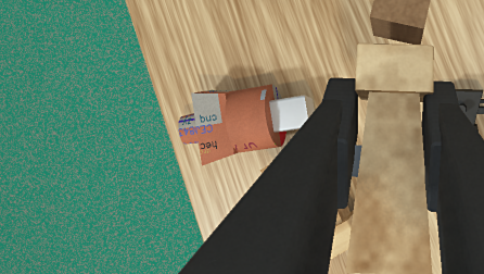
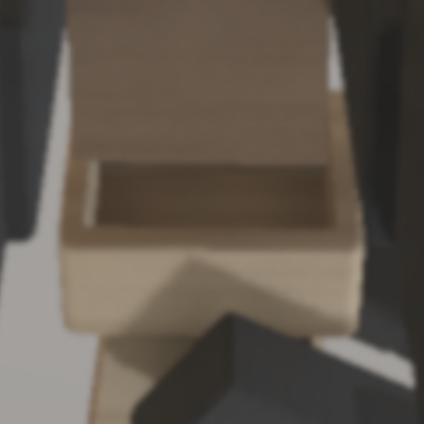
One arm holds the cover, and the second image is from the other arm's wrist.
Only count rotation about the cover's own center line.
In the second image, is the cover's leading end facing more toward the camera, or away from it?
Toward

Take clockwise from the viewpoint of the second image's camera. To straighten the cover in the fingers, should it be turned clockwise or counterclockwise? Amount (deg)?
Counterclockwise, 0.4°

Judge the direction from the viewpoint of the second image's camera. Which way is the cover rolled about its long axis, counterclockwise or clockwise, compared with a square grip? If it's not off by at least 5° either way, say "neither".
neither
